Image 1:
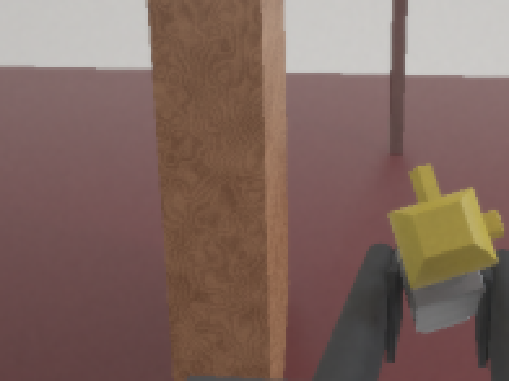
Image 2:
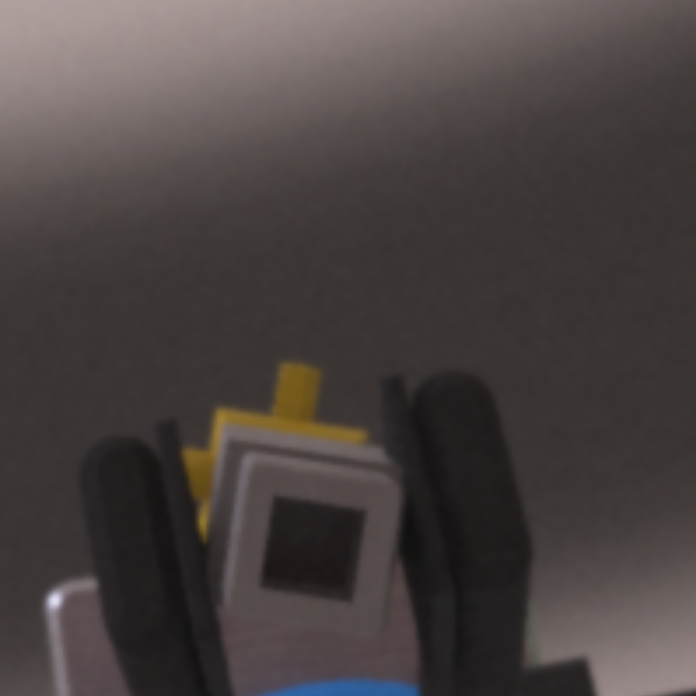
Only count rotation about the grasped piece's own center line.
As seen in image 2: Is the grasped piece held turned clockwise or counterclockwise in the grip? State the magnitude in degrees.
Clockwise, 20°
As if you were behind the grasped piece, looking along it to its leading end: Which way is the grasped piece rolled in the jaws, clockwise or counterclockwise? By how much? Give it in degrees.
Counterclockwise, 20°
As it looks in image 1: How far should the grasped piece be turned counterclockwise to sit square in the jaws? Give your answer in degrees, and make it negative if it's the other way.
-20
